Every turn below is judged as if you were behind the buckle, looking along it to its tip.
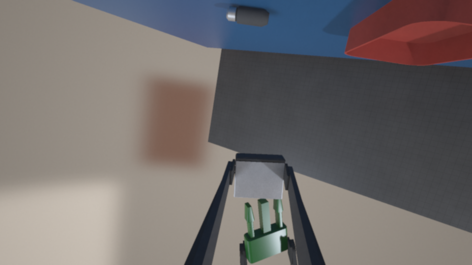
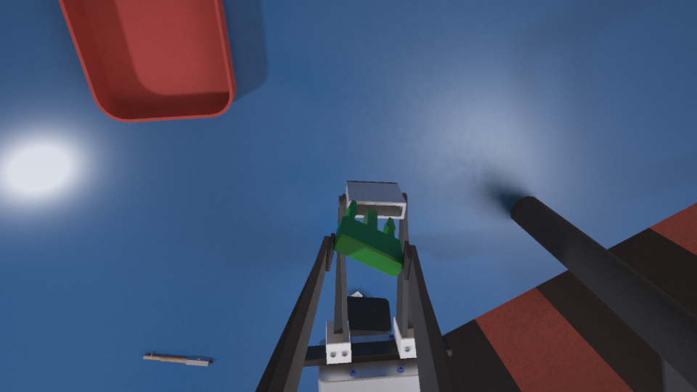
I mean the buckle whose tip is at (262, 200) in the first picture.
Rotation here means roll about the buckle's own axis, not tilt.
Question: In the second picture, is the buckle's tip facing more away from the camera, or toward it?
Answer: away
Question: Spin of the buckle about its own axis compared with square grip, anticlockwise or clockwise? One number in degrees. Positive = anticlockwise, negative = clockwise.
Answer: -21
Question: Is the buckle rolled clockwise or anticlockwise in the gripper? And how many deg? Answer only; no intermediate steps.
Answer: clockwise, 21 degrees
